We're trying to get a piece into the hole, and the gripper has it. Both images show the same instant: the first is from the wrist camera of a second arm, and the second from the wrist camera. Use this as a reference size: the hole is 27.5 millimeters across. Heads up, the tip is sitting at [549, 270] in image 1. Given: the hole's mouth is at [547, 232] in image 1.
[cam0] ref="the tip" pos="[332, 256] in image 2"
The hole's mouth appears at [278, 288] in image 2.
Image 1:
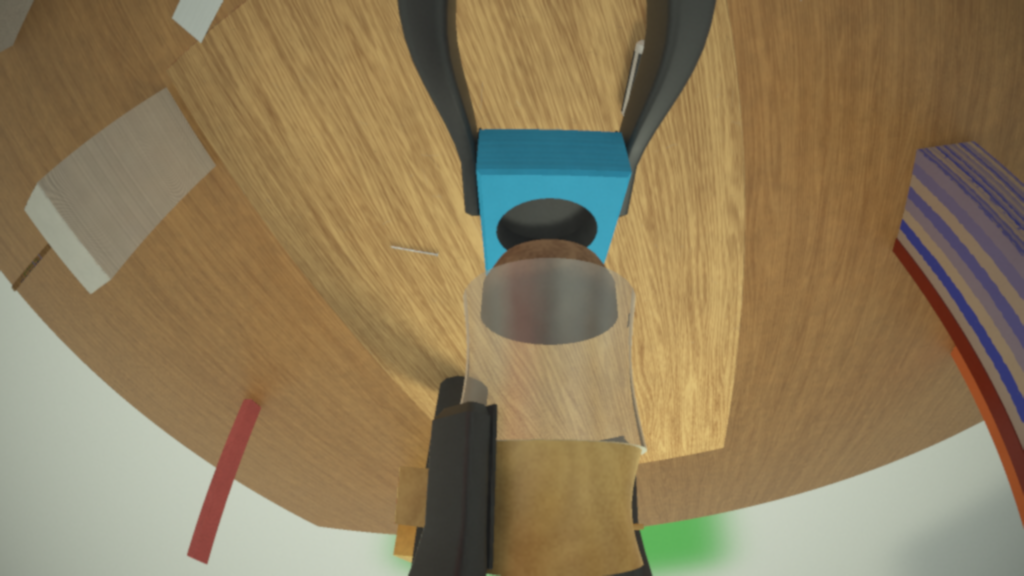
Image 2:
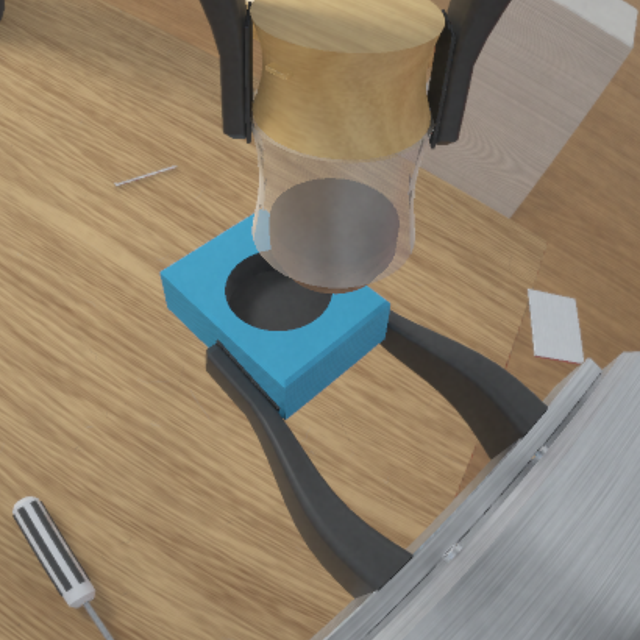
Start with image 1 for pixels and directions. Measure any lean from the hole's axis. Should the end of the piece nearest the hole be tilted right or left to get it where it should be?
left
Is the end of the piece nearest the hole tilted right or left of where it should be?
right
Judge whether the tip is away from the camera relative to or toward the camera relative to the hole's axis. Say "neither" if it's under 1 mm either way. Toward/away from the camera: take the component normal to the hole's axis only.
toward
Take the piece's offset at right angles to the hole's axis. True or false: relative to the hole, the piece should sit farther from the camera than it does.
True
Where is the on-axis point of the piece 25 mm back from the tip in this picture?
[548, 386]
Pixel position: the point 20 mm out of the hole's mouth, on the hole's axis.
[550, 297]
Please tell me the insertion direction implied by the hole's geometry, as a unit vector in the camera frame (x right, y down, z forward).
[0.00, -0.86, 0.51]
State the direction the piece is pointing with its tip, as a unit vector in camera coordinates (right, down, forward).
[0.04, -0.87, 0.49]
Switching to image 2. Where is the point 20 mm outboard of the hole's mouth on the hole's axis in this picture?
[277, 231]
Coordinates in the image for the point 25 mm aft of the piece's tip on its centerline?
[338, 164]
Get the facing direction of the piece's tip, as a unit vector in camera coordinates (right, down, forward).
[-0.02, 0.73, 0.68]
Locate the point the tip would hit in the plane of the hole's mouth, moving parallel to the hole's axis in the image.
[328, 320]
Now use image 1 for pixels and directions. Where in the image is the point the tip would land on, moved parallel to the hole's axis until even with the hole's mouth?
[544, 191]
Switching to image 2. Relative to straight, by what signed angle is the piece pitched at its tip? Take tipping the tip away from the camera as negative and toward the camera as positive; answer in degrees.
+3°
